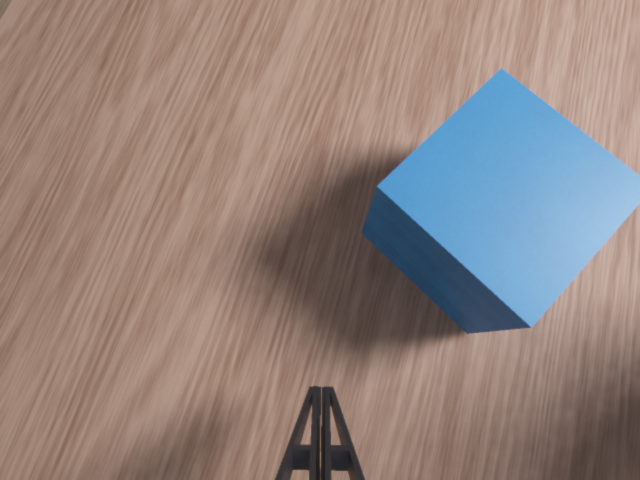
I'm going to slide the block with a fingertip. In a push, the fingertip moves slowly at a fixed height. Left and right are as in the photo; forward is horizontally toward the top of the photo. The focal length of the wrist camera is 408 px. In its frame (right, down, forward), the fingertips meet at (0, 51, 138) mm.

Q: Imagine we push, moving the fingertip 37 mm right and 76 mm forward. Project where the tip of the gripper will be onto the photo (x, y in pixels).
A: (416, 182)

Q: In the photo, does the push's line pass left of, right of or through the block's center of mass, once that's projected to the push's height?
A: Left of it

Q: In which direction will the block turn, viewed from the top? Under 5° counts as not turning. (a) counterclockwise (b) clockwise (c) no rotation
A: b
